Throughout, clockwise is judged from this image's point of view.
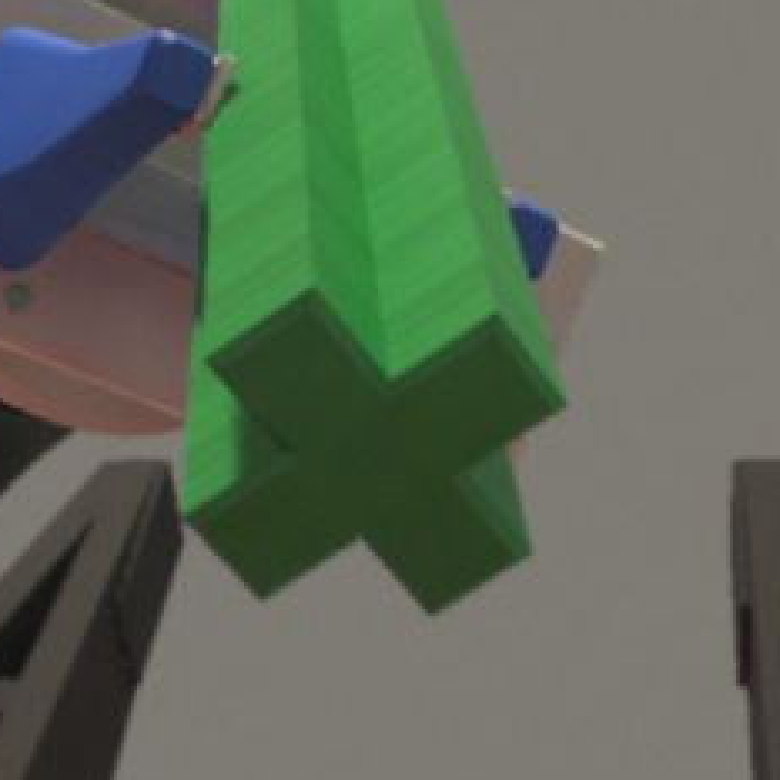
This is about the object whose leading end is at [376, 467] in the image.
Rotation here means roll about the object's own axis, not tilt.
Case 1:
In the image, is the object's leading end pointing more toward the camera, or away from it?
toward
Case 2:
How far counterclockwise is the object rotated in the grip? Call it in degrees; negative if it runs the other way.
-27.7
